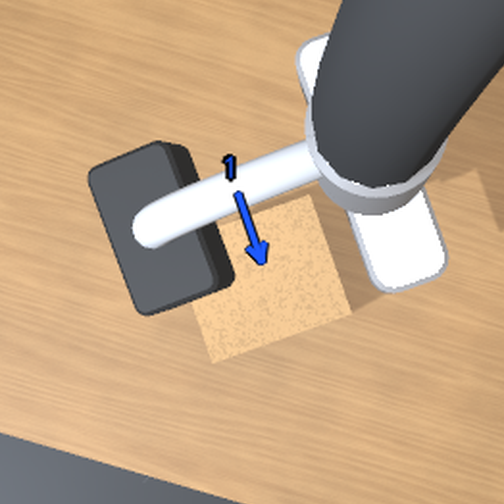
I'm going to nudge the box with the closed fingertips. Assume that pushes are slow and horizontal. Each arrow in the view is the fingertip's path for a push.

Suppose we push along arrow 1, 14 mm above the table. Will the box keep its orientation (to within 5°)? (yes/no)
yes
